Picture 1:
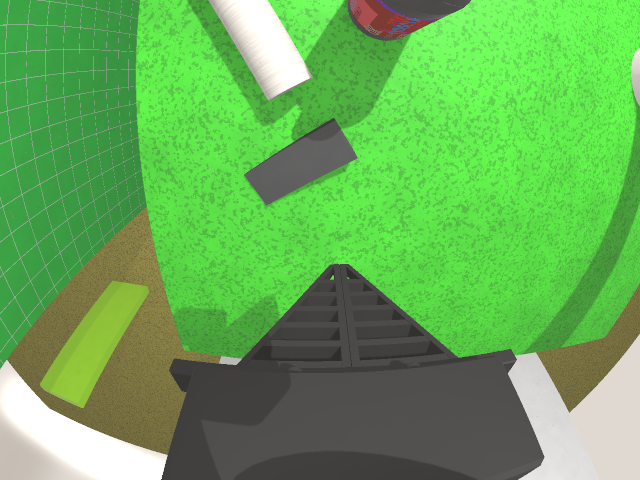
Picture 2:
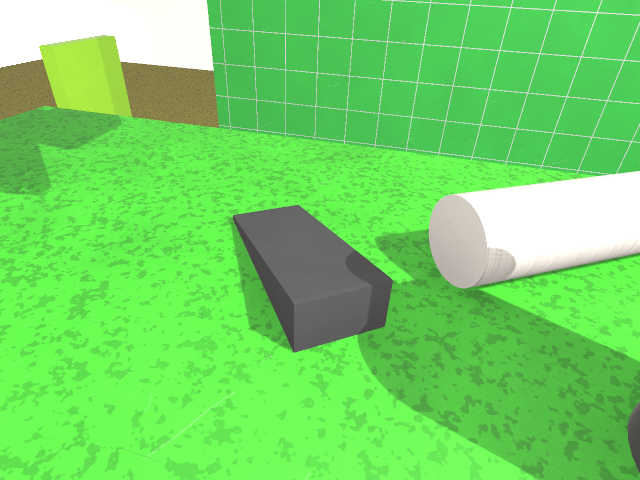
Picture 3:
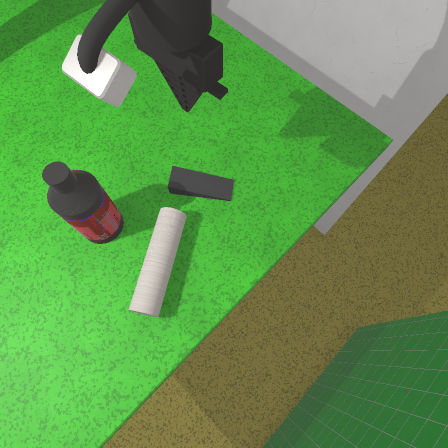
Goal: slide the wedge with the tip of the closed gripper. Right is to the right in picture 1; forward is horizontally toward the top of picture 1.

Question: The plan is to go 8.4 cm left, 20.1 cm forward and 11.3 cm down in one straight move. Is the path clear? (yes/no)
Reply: no
